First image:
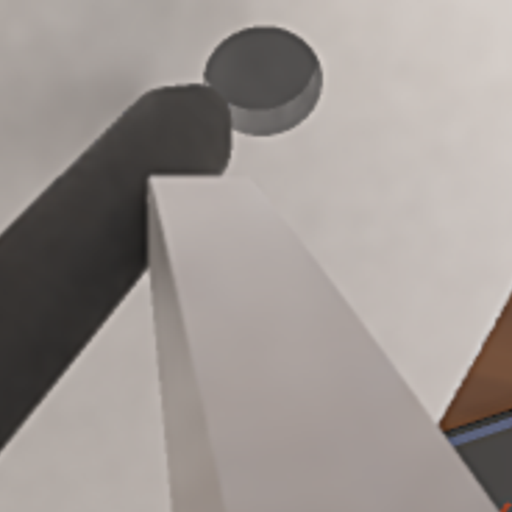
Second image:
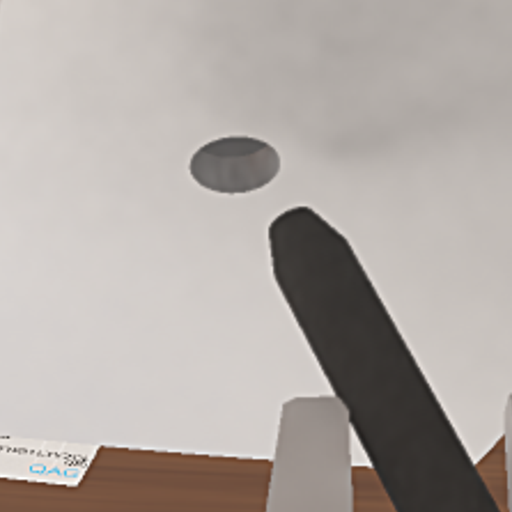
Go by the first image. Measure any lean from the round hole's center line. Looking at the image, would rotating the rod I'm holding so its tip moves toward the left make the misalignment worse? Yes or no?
No
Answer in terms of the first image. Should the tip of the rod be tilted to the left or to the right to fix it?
The tip should be tilted to the left.
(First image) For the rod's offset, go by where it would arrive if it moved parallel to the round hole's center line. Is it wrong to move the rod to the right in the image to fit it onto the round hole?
No
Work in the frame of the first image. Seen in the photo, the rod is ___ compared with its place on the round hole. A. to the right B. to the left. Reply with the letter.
B
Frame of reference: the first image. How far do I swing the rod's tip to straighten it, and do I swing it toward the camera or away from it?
5°, toward the camera
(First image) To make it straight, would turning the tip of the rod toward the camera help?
Yes
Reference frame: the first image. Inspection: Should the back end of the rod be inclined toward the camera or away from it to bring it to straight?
The back end should be inclined 5° away from the camera.
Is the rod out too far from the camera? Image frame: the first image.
No
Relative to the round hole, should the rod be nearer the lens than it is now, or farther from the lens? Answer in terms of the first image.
Farther
